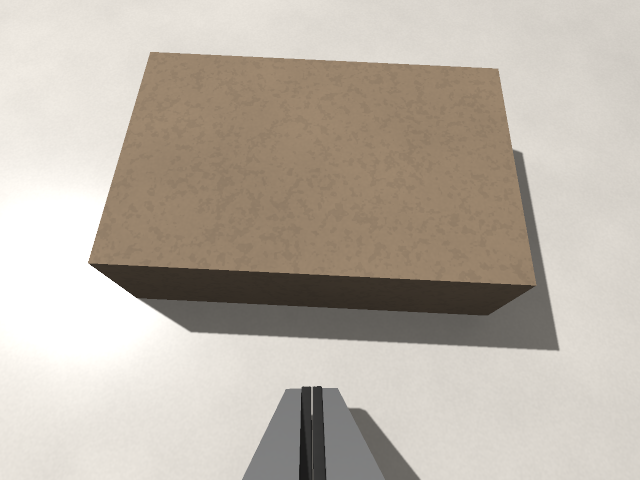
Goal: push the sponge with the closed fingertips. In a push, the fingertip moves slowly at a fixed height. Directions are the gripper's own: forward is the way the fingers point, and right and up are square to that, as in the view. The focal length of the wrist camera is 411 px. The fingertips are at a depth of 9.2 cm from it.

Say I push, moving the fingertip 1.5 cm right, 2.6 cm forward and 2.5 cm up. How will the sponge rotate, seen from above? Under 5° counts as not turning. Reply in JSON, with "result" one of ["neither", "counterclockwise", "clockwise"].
{"result": "counterclockwise"}

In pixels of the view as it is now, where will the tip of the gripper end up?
(366, 252)

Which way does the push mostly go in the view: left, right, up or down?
up
